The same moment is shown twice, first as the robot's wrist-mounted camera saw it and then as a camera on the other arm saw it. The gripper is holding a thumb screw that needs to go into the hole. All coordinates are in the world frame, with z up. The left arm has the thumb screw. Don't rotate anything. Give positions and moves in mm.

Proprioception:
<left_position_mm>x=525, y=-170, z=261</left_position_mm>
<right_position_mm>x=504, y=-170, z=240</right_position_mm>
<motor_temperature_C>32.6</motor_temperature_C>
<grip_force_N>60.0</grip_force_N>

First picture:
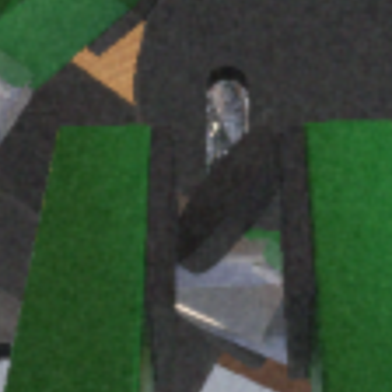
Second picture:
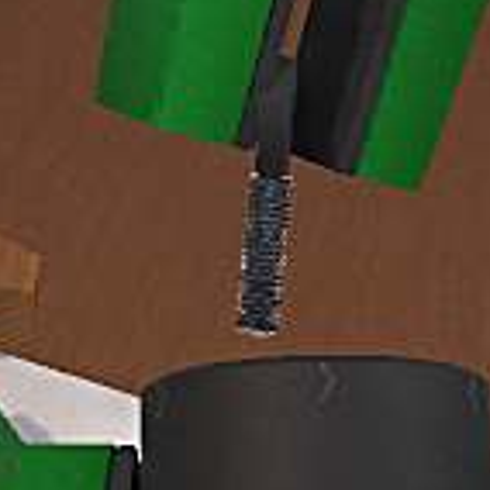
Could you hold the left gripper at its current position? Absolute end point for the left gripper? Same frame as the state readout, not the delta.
x=525, y=-170, z=261
